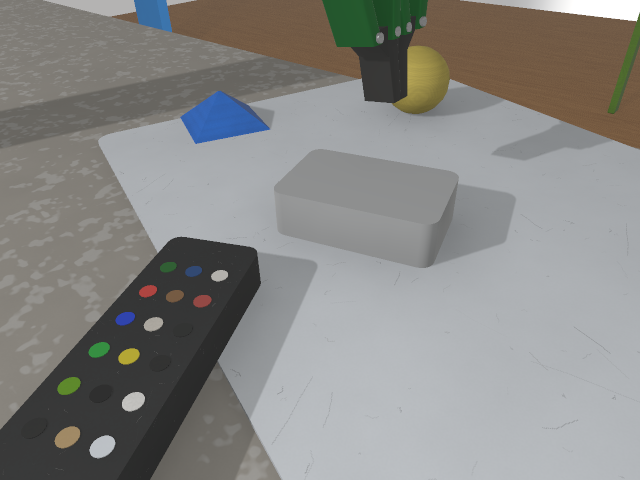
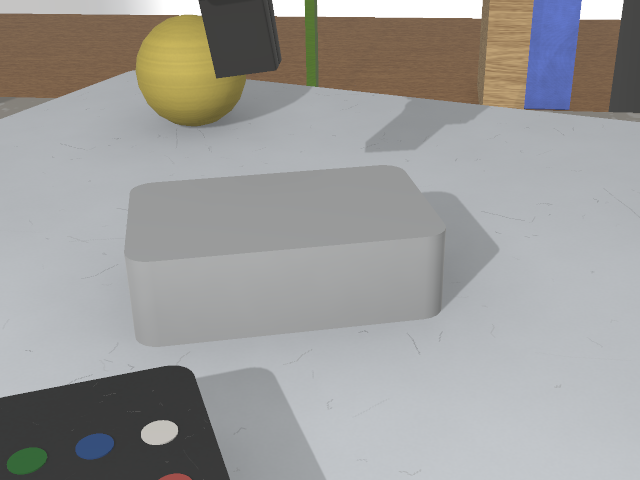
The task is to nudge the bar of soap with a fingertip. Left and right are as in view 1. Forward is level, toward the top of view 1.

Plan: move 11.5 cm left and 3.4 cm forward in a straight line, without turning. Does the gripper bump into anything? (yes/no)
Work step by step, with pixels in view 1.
Path of the gripper's tip: (386, 98) to (185, 82)
Height above the table: 5.6 cm to 5.6 cm
Nothing is in the way.
Answer: no
